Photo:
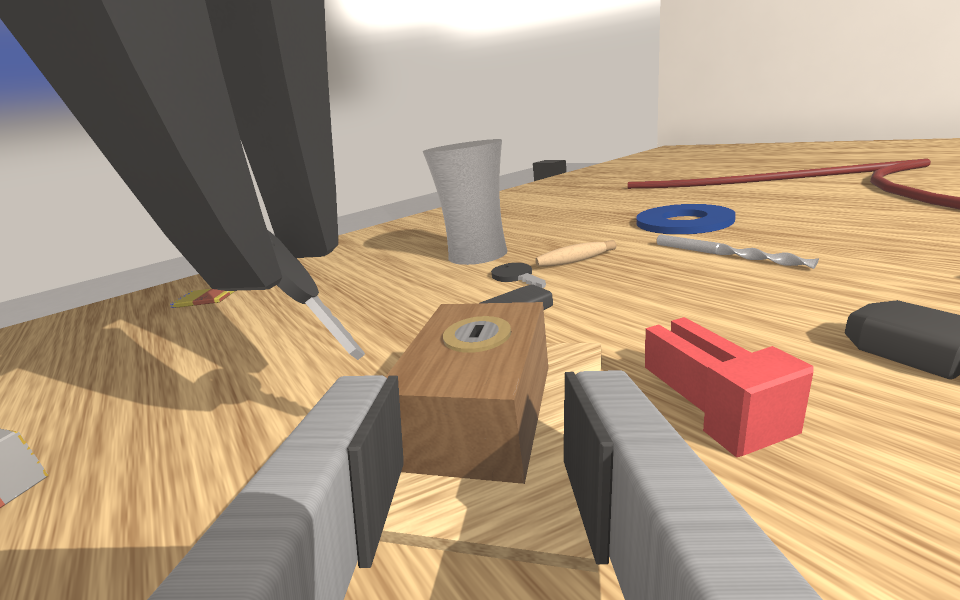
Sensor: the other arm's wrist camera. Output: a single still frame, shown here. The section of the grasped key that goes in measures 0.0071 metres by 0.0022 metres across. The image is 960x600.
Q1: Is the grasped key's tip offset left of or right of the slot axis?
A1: left
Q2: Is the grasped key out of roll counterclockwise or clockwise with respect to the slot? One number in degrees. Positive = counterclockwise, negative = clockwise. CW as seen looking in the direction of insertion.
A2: 30
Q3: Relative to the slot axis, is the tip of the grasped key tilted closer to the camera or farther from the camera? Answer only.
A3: closer
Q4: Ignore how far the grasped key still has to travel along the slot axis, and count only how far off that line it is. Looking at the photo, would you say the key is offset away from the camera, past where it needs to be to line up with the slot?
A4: No
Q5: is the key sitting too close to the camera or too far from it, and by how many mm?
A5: too close to the camera, 6 mm
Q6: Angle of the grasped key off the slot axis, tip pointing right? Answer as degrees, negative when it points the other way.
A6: 26
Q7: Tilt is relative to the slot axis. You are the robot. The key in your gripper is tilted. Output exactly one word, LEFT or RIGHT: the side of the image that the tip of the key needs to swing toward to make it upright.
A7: LEFT
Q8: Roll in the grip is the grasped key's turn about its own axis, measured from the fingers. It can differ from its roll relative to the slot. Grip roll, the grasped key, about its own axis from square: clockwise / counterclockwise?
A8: counterclockwise
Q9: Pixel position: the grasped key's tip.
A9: (361, 356)
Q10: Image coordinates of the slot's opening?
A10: (476, 331)
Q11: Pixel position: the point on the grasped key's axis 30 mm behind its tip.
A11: (284, 267)
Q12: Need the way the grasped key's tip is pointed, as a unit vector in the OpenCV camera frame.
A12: [0.59, 0.78, 0.20]
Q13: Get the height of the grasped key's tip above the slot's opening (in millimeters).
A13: 3 mm
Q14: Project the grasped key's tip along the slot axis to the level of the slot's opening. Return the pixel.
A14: (364, 367)
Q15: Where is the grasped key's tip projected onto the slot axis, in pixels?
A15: (475, 321)
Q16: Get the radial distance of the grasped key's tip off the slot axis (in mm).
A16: 33 mm
